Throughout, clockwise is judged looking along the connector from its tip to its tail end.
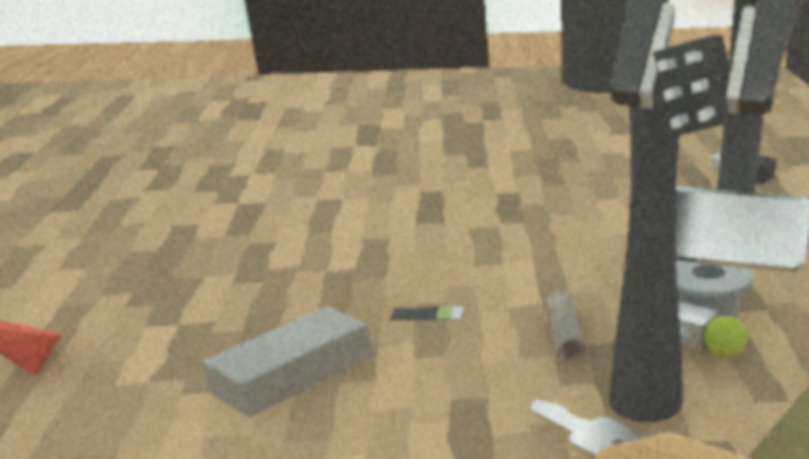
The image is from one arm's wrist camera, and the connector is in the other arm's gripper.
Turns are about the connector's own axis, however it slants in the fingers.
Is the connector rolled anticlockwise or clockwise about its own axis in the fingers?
Anticlockwise
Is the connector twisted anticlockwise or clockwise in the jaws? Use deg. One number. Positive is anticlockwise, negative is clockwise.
18
